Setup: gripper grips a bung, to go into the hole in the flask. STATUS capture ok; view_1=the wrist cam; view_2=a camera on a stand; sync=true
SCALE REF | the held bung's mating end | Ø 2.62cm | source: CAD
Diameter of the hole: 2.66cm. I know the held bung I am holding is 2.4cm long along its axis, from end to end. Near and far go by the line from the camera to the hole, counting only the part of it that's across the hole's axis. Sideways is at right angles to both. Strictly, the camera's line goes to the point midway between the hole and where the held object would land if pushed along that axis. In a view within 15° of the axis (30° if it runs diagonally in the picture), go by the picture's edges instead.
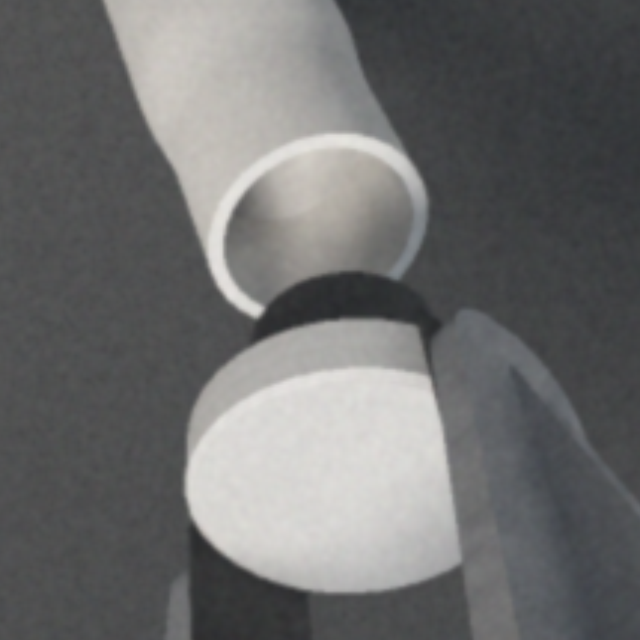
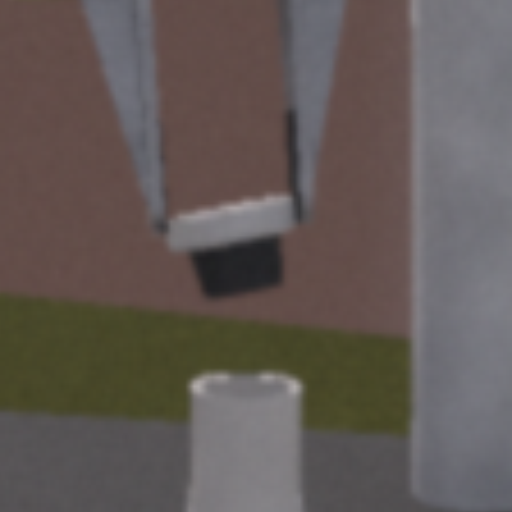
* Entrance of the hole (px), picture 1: [319, 234]
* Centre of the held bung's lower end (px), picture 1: [345, 345]
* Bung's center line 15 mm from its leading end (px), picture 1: [351, 436]
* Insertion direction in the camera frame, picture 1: [-0.24, -0.72, 0.65]
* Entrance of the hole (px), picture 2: [245, 386]
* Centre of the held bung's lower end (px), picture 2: [244, 291]
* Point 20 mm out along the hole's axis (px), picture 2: [246, 317]
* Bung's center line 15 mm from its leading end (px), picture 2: [233, 239]
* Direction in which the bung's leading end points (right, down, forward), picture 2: [0.20, 0.98, 0.09]
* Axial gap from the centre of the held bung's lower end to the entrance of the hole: 26.4 mm
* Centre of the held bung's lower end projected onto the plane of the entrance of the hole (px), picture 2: [243, 381]
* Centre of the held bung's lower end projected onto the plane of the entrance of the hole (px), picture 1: [290, 218]
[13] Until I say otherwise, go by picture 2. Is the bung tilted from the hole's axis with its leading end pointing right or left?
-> Right
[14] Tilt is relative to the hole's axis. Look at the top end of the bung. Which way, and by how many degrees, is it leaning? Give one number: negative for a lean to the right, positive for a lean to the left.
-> +12°
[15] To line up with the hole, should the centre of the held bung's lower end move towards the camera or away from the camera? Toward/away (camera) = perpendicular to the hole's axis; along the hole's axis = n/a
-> Towards
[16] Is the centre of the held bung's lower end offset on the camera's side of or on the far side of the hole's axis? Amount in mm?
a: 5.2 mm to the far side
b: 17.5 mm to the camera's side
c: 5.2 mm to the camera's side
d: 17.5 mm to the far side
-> a
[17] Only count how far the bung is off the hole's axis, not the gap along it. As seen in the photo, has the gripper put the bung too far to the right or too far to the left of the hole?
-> It has put it too far to the left.
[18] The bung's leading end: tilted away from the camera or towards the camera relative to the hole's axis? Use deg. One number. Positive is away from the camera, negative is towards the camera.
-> -7
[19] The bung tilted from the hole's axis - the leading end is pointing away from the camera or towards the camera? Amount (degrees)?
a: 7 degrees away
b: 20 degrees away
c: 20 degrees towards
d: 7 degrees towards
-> d
